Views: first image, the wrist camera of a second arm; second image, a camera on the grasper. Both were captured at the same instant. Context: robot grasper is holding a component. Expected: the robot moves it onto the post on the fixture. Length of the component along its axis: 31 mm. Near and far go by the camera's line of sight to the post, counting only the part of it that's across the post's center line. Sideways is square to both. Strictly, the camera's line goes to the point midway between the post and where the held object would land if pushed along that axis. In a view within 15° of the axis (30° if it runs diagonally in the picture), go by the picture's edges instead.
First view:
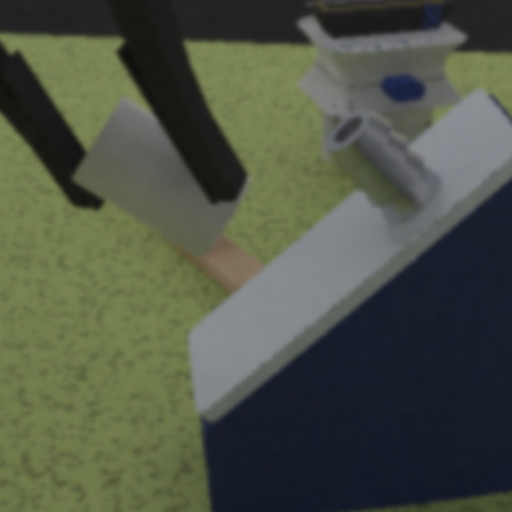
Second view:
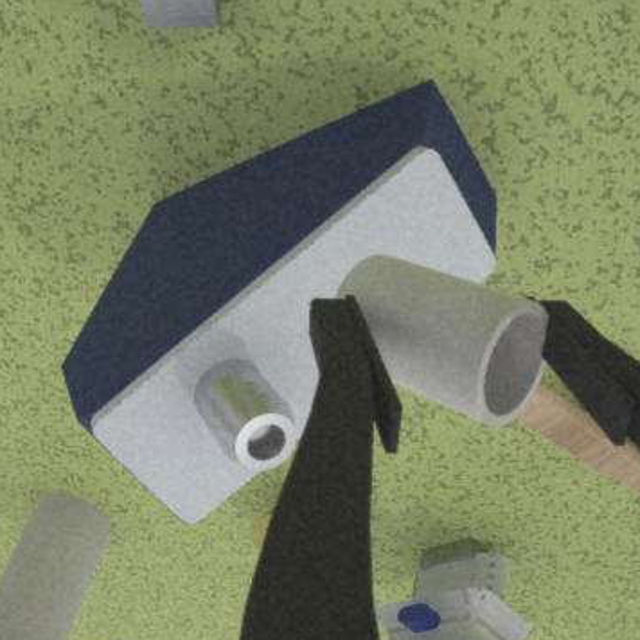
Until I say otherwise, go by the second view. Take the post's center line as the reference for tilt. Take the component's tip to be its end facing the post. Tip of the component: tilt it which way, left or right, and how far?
14° to the right
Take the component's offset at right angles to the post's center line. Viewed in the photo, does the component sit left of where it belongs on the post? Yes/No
No
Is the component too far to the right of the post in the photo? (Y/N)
Y
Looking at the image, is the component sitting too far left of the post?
No
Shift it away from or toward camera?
Away
